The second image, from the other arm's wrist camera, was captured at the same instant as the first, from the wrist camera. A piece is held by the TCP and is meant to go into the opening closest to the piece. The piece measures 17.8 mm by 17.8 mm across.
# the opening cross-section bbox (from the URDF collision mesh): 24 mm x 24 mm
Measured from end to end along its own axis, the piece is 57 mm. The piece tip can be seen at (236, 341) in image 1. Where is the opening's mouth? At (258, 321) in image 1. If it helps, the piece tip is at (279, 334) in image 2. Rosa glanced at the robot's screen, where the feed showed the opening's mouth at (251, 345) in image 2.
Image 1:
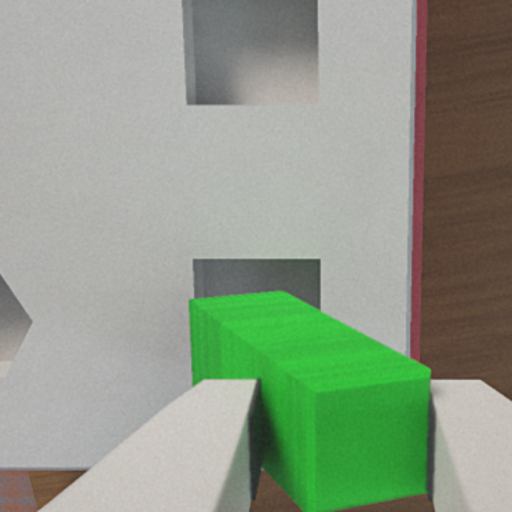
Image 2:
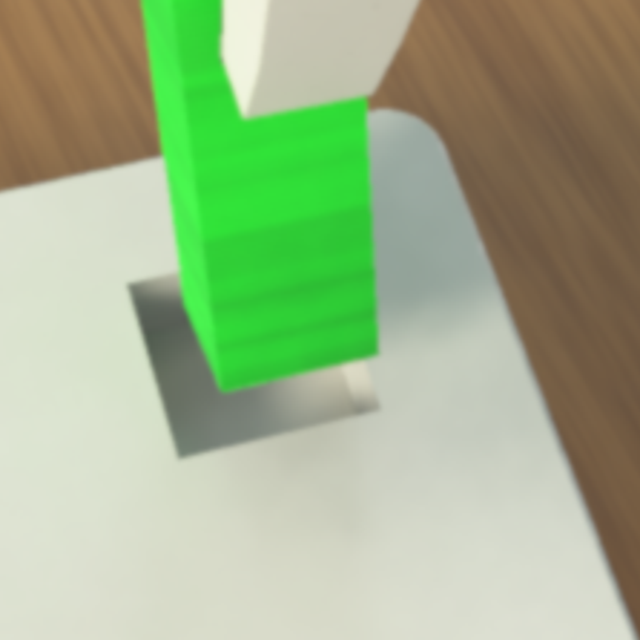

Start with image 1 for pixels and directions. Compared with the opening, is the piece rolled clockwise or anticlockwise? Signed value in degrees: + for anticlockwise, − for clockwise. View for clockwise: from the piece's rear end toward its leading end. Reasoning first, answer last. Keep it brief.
Across its leading end, its midline runs from (235, 298) to (237, 383)
Matched to the opening, that would run from (235, 298) to (237, 383)
So it's rolled about 0°
So: 0
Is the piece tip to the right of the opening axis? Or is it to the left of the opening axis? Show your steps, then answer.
Leading end at (236, 341), opening at (258, 321)
Gap along the axis ≈ 7.1 mm
Pushed straight in, it lands at (240, 332)
Its miss has a component of 17.8 px to the left
Scale that way ≈ 5.23 px/mm
Offset = 17.8 / 5.23 = 3.4 mm
So: left
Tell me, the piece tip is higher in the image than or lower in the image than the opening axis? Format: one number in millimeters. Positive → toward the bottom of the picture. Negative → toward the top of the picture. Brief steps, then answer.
Leading end at (236, 341), opening at (258, 321)
Gap along the axis ≈ 7.1 mm
Pushed straight in, it lands at (240, 332)
Its miss has a component of 11.3 px toward the bottom of the picture
Scale that way ≈ 5.09 px/mm
Offset = 11.3 / 5.09 = 2.2 mm
So: 2.2
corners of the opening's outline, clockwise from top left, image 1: (192, 258), (320, 258), (321, 381), (197, 381)
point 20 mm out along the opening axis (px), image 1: (248, 347)
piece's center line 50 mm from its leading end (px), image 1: (350, 427)
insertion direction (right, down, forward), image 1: [0.00, -0.27, 0.96]
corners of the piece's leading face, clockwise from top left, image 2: (192, 310), (328, 280), (371, 358), (227, 391)
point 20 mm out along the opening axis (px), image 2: (253, 248)
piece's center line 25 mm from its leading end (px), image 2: (260, 133)
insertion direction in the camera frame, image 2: [-0.03, 0.41, 0.91]
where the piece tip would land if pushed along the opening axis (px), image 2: (278, 366)
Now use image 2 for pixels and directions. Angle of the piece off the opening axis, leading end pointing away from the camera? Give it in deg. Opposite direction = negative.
-24
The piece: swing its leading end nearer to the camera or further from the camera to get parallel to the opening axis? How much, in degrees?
further, 24°
